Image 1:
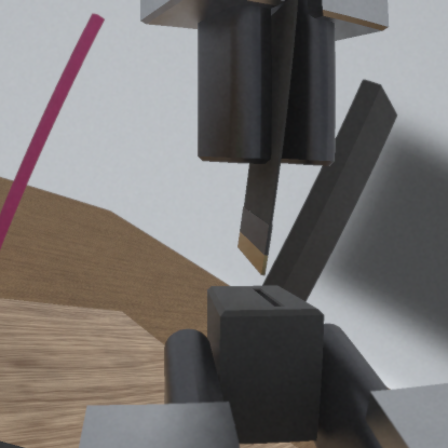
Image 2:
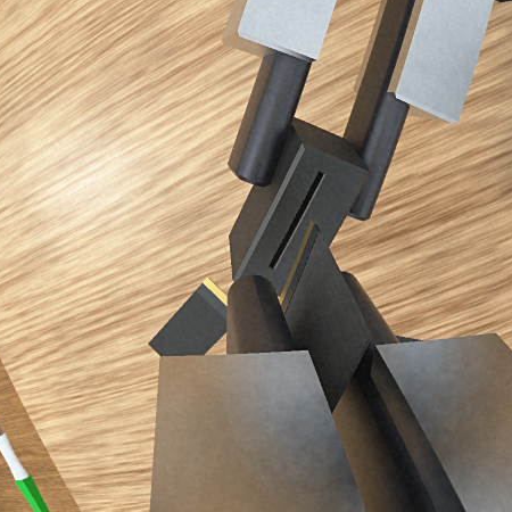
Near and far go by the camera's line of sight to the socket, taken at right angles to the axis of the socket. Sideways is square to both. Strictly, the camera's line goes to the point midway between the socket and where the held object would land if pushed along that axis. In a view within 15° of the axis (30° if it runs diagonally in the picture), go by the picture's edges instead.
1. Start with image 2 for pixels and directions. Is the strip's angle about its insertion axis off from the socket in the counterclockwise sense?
Yes.

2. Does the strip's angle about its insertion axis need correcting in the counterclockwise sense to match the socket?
No.

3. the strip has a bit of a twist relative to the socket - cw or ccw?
ccw

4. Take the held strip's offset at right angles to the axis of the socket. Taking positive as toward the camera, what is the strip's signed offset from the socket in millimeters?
-8.2 mm

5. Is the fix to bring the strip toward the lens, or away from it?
Toward the lens, 8.2 mm.

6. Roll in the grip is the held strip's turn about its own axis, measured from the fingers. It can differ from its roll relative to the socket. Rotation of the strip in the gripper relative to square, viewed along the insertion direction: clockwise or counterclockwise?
Clockwise

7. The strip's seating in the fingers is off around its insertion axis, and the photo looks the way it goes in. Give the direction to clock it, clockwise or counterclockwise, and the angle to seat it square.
counterclockwise, 19°

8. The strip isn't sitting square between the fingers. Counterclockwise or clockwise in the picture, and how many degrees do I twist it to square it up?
Counterclockwise, 19°

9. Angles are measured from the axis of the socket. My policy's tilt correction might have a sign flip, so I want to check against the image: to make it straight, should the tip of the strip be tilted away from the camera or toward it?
The tip should be tilted toward the camera.

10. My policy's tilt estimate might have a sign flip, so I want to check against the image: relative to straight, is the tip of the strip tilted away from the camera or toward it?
The tip is tilted away from the camera.

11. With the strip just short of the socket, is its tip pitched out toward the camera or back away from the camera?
Back away from the camera

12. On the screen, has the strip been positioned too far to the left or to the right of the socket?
It has been positioned too far to the left.
